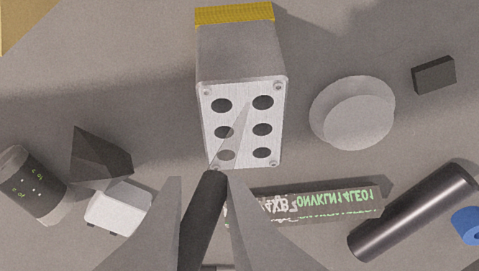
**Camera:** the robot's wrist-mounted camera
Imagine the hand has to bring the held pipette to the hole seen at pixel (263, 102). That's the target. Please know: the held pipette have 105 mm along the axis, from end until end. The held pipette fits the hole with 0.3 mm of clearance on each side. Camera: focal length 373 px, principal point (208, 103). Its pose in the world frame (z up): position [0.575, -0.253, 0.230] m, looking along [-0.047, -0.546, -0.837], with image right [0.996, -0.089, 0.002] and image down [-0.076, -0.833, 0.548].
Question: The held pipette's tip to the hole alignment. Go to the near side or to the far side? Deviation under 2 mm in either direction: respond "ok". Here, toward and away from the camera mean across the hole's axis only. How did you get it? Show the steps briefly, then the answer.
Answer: Tip at (248, 103), hole at (263, 102)
Gap along the axis ≈ 8.4 mm
Pushed straight in, it lands at (246, 92)
Its miss has a component of 13.0 px to the near side
Scale that way ≈ 1.34 px/mm
Offset = 13.0 / 1.34 = 9.7 mm
Answer: Far side
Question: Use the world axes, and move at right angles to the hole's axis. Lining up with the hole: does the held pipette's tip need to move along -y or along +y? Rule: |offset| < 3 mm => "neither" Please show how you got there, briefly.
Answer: Move right ≈ 7.6 mm, along [0.99, 0.11, 0.02]
Move to the far side ≈ 9.6 mm, along [0.11, -0.97, -0.21]
y: 7.6 × 0.11 + 9.6 × -0.97 = -8.5 mm
Answer: -y
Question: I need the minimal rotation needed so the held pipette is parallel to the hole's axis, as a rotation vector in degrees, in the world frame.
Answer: [5, 20, 4]
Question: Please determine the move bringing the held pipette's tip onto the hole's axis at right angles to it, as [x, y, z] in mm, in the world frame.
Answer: [8.6, -8.6, -1.8]
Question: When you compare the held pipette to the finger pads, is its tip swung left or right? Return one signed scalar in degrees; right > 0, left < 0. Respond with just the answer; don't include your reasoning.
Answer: 21
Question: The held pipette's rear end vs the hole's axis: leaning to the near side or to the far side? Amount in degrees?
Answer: Near side, 7°
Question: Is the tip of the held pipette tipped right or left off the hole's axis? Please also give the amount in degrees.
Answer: Right, 20°
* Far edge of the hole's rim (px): (264, 110)
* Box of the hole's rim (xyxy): [252, 94, 274, 110]
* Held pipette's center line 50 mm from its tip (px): (216, 181)
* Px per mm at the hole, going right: 1.9
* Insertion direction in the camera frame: [-0.02, -0.71, 0.70]
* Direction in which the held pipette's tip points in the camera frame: [0.33, -0.63, 0.70]
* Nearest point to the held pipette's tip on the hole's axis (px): (265, 114)
